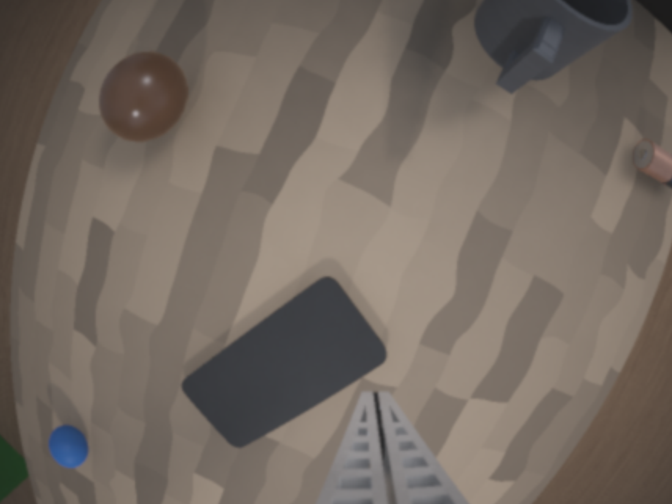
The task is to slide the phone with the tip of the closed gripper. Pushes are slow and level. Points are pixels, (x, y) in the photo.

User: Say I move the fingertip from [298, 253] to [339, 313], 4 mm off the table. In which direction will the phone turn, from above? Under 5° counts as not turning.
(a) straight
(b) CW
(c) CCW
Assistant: b
